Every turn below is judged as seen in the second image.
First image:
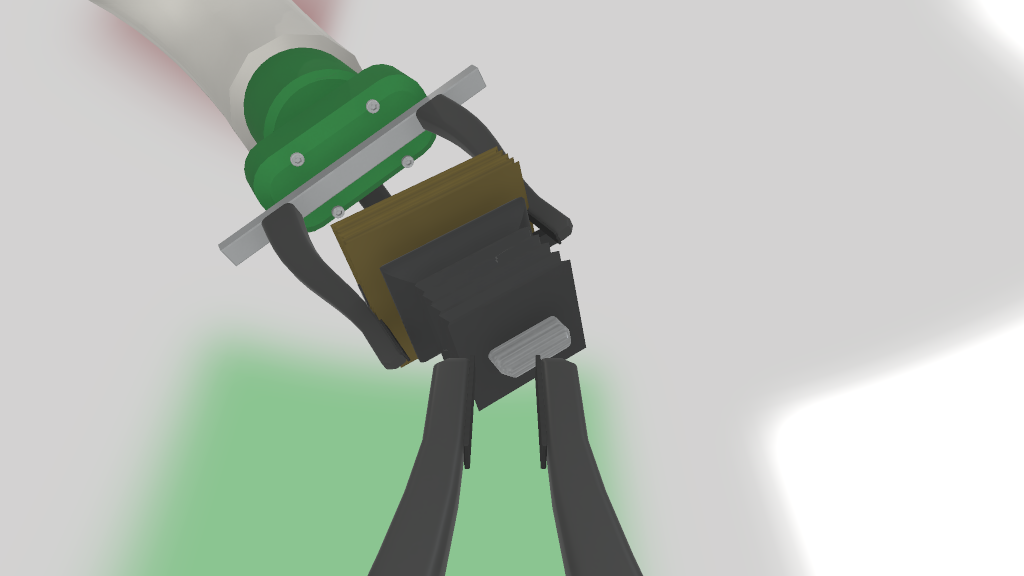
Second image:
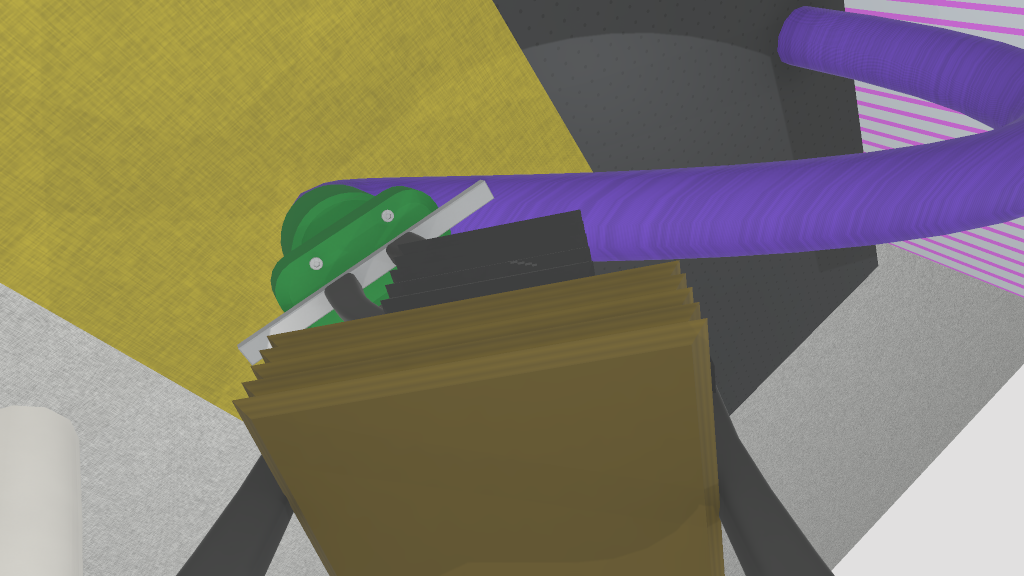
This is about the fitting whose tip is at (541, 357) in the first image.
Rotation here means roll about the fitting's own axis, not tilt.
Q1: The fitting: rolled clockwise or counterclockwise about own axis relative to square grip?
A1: counterclockwise

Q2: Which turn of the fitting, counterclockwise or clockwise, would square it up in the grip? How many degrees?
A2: clockwise, 12°
